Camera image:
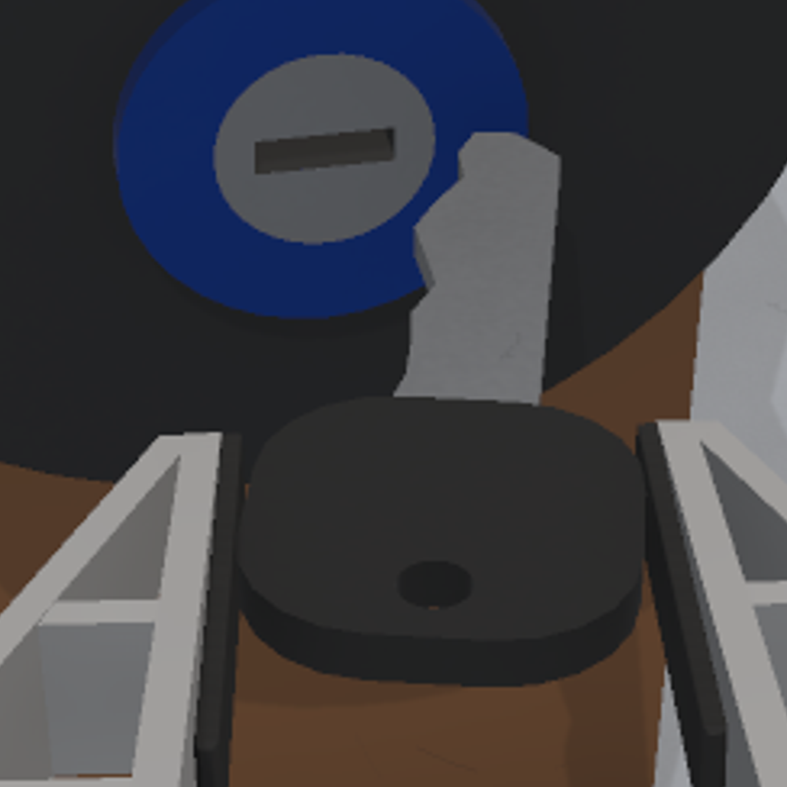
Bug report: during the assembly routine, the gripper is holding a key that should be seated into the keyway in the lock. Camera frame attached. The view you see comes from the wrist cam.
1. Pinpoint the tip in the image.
(495, 146)
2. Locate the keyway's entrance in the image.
(325, 150)
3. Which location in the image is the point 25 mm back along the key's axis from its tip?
(469, 344)
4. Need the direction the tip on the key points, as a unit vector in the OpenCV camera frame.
[0.08, -0.57, 0.82]
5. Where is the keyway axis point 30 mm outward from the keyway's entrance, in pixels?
(413, 432)
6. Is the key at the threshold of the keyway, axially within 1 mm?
yes
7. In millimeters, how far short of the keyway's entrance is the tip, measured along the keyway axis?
0.6 mm
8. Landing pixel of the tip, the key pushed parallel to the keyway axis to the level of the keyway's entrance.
(493, 141)
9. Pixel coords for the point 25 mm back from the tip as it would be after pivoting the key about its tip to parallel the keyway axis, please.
(586, 371)
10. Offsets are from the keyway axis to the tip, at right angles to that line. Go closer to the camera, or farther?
Closer.
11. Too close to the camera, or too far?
Too far.
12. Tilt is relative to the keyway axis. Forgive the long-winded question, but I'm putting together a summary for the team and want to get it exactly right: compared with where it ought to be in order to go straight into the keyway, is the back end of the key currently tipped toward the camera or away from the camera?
Toward
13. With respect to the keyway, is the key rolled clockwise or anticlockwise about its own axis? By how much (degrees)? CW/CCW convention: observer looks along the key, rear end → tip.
0°
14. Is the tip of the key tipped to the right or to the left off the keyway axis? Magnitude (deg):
14° right
